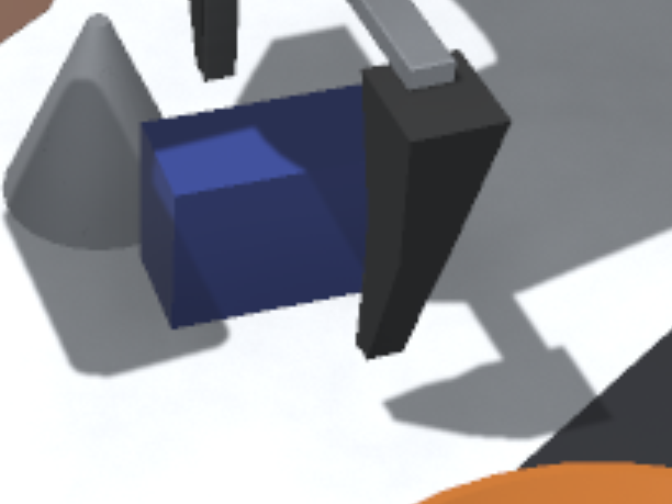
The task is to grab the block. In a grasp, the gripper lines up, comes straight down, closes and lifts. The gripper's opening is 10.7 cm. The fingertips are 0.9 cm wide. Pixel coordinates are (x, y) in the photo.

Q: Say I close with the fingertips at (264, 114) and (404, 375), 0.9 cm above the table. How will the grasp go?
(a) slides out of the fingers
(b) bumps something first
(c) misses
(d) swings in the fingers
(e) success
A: e
